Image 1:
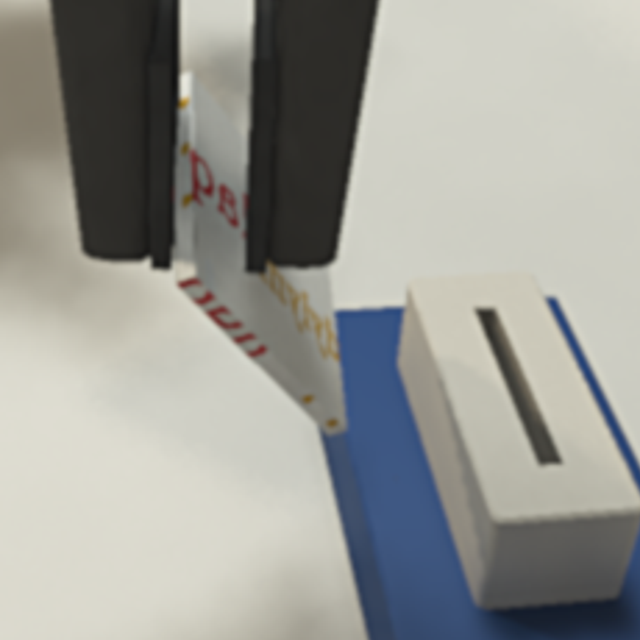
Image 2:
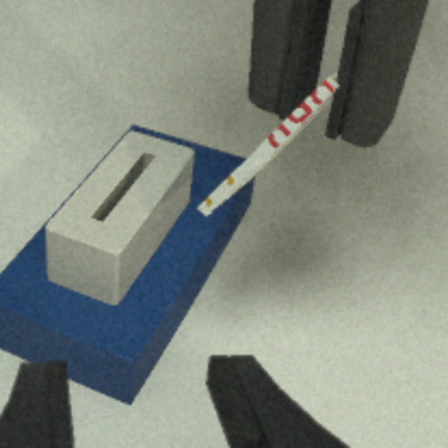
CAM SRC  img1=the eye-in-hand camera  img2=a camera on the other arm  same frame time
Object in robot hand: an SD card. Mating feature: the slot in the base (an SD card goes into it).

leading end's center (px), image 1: (327, 332)
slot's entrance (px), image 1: (515, 380)
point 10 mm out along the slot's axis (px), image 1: (529, 312)
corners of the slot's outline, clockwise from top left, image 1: (473, 308), (495, 306), (564, 464), (538, 465)
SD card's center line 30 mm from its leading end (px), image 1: (193, 182)
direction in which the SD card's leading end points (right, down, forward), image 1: [0.47, 0.56, 0.68]
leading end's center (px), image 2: (226, 192)
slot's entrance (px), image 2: (125, 184)
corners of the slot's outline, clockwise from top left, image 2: (144, 152), (156, 155), (103, 222), (90, 217)
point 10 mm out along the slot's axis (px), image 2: (126, 143)
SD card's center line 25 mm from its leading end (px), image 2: (318, 101)
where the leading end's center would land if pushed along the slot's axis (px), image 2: (221, 223)
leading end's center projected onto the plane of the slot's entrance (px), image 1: (323, 381)
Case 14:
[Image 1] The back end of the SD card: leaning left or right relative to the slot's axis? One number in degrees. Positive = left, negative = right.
24
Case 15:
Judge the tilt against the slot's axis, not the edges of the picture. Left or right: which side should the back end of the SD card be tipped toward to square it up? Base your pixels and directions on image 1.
Right
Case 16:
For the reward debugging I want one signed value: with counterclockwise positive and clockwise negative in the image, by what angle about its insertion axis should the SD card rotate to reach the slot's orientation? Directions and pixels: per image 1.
8°
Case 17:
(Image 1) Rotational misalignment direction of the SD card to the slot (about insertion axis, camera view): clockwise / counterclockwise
clockwise
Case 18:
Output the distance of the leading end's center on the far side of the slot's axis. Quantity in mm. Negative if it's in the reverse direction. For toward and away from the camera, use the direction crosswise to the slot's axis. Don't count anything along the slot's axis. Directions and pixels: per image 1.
-5.4
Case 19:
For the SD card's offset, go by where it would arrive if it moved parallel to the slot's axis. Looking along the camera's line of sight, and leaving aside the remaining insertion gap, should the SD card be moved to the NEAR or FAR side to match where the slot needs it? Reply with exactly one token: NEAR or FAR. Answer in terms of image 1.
FAR
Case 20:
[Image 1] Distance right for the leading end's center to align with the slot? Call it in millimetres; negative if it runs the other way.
20.7
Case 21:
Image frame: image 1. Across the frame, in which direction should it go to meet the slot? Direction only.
right
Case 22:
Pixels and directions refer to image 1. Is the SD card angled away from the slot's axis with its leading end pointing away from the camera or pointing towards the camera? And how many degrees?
away, 23 degrees
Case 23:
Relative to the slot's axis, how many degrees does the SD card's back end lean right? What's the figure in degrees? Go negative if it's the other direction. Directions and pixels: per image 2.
33
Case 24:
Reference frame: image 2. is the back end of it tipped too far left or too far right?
right
